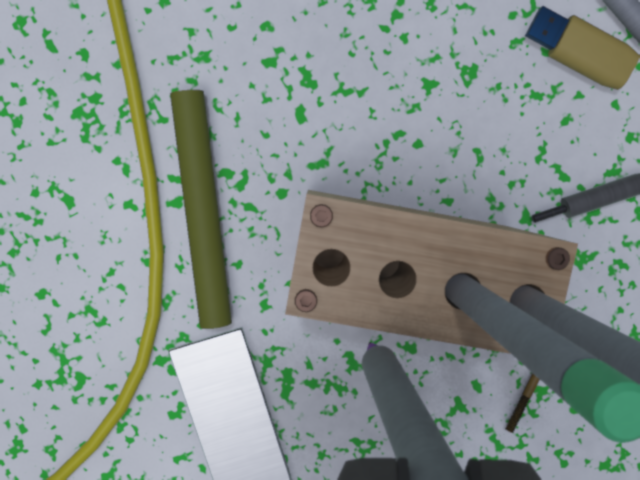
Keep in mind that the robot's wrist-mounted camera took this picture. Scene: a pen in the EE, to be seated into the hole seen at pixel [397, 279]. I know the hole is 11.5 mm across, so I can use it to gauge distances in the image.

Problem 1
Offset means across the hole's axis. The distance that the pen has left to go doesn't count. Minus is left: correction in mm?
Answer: 9 mm

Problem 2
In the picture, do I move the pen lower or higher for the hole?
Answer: Move it higher in the picture.

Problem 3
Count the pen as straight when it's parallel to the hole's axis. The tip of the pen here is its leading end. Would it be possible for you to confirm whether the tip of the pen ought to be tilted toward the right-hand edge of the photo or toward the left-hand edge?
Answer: It ought to be tilted toward the right-hand edge.

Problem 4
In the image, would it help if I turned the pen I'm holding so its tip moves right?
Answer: Yes
